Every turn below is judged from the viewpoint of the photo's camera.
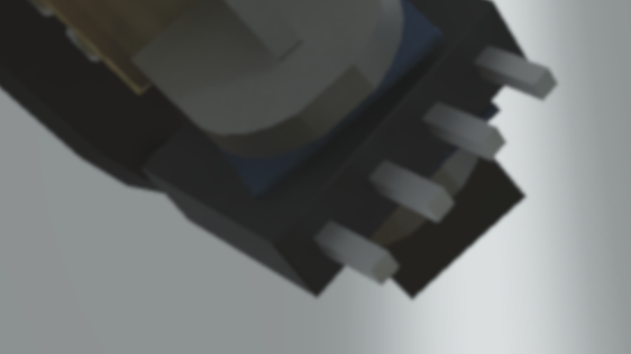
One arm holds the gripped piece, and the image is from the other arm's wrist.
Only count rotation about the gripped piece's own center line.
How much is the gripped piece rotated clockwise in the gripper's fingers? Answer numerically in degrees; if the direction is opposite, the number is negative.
5
